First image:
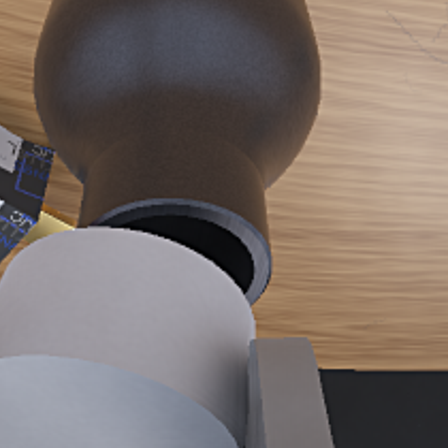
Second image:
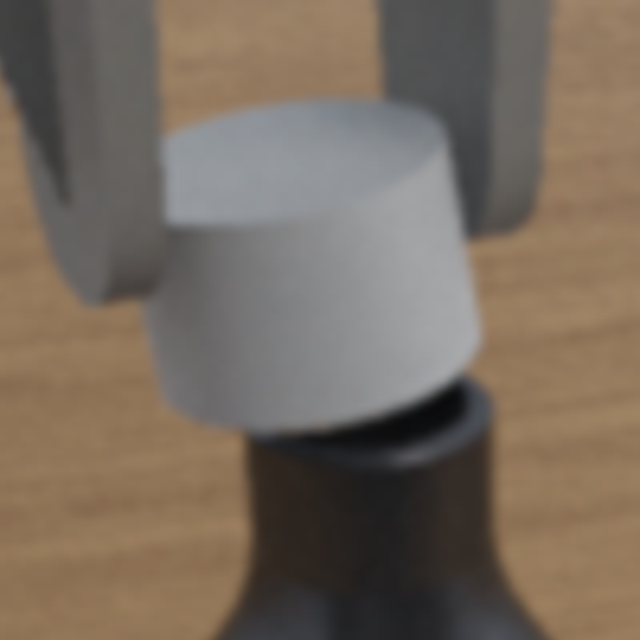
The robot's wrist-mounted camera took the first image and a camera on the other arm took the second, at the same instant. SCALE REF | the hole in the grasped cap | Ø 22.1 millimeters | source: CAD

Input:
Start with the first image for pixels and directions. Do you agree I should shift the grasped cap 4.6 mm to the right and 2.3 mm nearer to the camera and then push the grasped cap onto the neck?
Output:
No. Swing the grasped cap's rear end 7° to the right and 4° further from the camera, pivoting on its leading end. Then make that move, and slide it straight on.
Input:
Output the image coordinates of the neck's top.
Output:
[171, 272]
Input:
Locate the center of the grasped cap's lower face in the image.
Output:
[124, 321]
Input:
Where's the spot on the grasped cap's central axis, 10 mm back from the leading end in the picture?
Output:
[105, 390]
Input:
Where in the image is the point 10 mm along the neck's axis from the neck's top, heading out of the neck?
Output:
[170, 341]
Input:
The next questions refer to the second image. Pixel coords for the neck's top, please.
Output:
[367, 403]
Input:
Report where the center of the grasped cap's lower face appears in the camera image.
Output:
[320, 361]
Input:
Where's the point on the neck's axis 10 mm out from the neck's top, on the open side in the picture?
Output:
[363, 296]
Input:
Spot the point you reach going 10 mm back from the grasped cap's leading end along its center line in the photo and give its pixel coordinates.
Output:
[297, 250]
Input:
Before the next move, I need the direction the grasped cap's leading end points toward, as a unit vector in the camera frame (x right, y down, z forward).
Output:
[0.11, 0.85, 0.51]
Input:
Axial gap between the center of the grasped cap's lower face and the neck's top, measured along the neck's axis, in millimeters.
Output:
5.7 mm
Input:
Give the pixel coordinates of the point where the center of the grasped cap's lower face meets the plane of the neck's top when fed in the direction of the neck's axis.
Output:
[323, 423]
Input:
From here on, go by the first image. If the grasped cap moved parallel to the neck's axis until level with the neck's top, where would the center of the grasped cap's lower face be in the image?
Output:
[128, 283]
